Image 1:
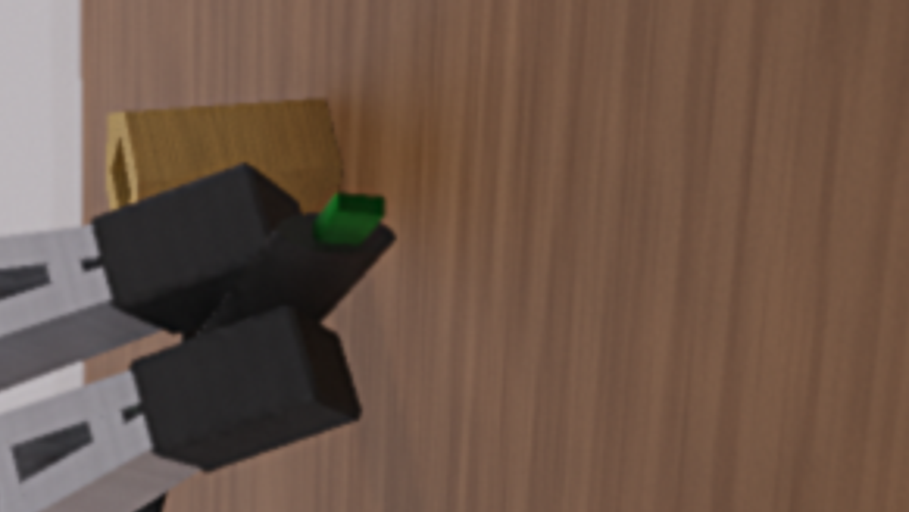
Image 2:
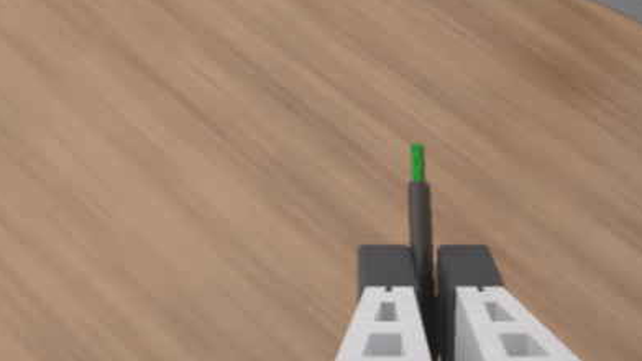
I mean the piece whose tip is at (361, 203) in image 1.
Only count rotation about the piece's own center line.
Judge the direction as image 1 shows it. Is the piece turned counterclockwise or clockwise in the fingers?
Clockwise
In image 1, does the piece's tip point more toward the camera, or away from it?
Toward
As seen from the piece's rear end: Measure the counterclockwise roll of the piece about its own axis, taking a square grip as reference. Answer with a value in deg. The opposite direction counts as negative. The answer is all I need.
16
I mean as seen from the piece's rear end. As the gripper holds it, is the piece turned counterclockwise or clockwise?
Counterclockwise
